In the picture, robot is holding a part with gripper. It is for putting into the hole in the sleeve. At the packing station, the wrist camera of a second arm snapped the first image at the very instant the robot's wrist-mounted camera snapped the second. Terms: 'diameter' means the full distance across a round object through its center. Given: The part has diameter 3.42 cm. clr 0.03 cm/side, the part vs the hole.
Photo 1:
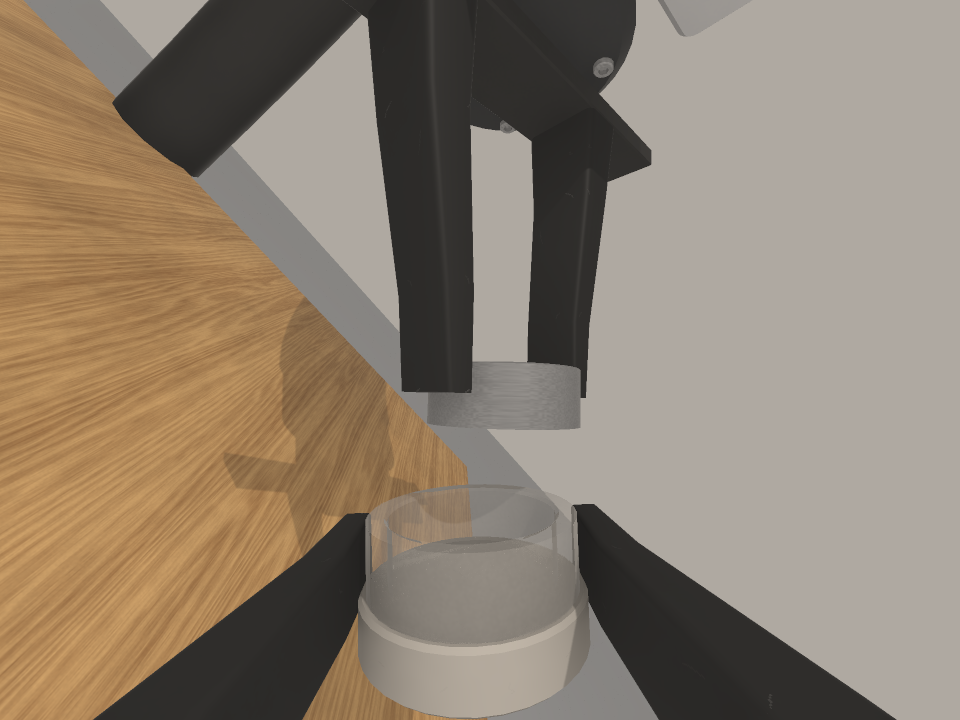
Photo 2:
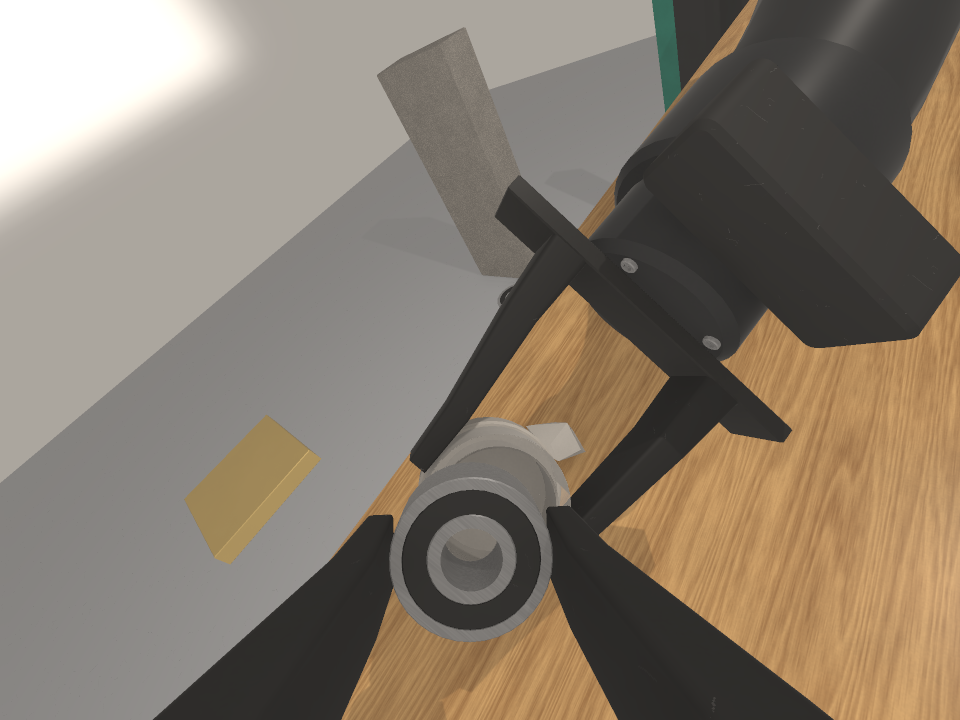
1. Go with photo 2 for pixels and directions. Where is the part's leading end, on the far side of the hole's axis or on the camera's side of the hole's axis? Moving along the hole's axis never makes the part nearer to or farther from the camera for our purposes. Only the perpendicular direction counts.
Camera's side
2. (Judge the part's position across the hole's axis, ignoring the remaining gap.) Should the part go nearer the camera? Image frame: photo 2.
No
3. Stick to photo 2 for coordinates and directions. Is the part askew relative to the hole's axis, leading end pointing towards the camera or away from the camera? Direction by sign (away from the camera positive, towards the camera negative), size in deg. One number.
1
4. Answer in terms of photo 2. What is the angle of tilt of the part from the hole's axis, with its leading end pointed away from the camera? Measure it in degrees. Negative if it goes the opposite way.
1
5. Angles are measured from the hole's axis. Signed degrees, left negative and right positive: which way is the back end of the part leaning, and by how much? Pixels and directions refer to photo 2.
-4°
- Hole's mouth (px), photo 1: (471, 510)
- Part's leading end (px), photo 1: (502, 424)
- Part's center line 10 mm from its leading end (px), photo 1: (503, 380)
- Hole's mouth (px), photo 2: (497, 510)
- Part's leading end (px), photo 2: (470, 533)
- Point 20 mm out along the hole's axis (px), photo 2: (510, 542)
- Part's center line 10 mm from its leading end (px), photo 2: (471, 553)
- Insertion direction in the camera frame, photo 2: [-0.11, 0.01, 0.99]
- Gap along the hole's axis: 17.1 mm
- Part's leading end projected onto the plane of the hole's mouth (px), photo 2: (465, 507)
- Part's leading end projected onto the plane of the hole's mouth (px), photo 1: (505, 501)
